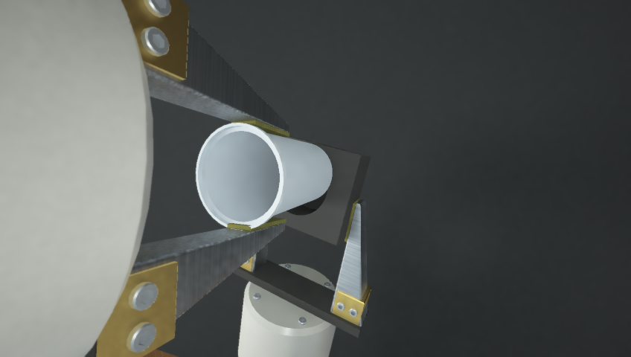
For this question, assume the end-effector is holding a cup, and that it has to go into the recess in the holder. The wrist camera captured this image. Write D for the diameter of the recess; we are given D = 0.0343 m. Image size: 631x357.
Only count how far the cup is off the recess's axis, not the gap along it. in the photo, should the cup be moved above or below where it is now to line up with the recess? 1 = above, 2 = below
2
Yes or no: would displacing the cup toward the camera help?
No
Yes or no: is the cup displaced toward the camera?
Yes
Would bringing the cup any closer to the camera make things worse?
Yes
